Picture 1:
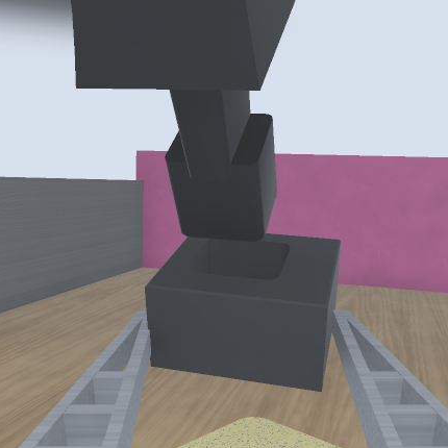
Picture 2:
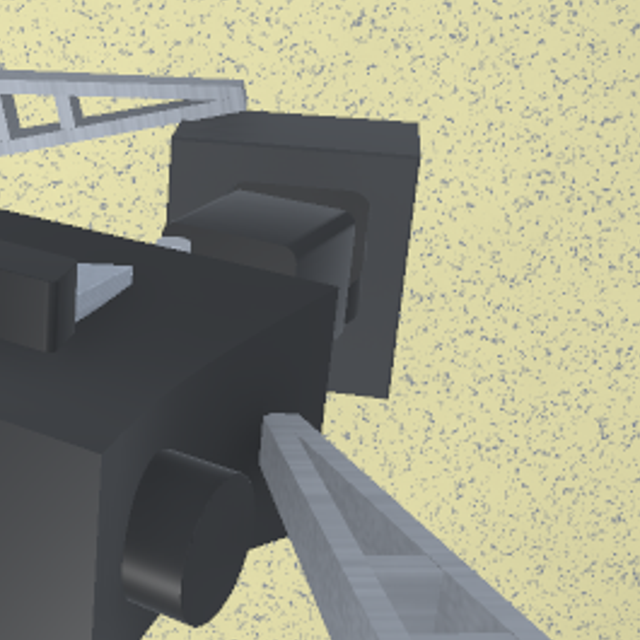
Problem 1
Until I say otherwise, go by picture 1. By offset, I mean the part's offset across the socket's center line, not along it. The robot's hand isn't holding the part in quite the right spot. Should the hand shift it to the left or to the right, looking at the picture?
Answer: It should shift it to the right.
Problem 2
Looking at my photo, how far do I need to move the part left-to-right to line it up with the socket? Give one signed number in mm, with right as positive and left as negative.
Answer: +2.2 mm
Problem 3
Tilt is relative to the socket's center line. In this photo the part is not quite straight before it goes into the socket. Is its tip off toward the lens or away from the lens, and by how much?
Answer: Away from the lens, 19°
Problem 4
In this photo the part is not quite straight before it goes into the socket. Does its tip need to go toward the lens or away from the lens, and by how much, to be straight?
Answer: Toward the lens, 19°
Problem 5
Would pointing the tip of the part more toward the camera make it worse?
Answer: No
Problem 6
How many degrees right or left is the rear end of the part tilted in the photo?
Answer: 6° left.
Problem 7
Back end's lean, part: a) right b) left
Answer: b
